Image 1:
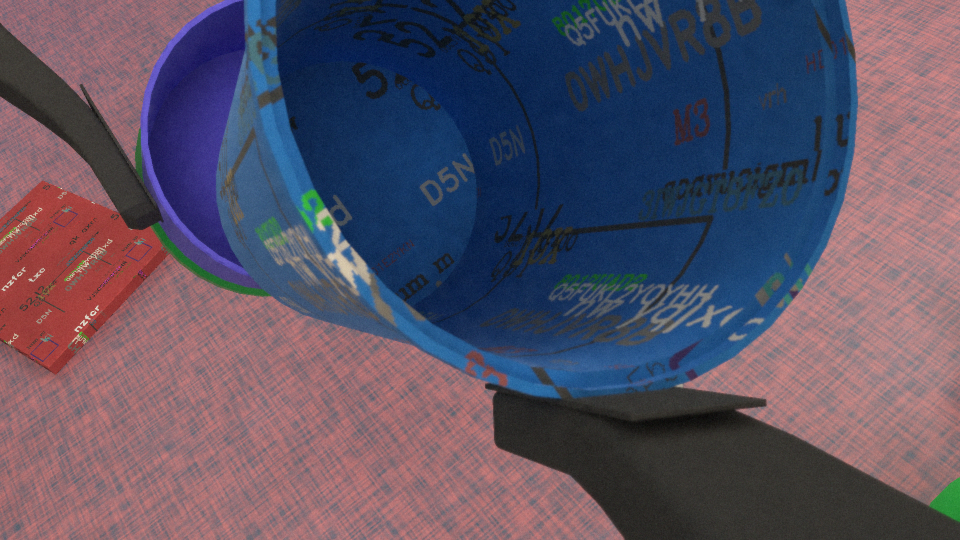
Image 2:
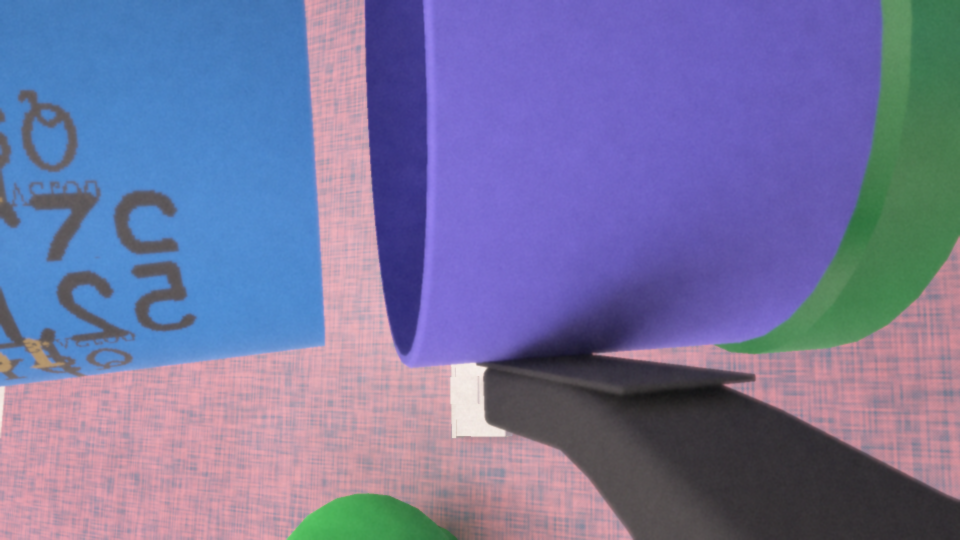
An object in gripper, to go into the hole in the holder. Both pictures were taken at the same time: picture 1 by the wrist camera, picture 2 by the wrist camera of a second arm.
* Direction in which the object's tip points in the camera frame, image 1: [-0.38, 0.05, 0.92]
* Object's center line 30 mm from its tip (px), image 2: [53, 143]
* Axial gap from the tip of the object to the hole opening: 8.4 mm
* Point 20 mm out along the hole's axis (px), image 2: [198, 92]
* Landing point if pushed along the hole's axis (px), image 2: [377, 133]
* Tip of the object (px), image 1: [355, 190]
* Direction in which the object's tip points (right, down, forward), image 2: [0.98, -0.07, 0.20]
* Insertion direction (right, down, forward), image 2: [0.98, -0.05, 0.20]
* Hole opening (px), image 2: [387, 90]
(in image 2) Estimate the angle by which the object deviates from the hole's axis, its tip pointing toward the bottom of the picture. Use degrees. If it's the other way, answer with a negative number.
-1
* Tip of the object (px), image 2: [310, 134]
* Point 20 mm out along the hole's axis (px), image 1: [320, 115]
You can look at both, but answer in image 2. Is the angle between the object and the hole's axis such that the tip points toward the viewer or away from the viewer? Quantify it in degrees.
0 deg
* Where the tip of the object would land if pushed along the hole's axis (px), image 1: [346, 195]
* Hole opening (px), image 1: [301, 136]
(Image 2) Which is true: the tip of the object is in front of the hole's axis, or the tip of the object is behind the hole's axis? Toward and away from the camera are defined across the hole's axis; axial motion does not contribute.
Behind
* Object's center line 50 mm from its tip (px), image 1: [441, 143]
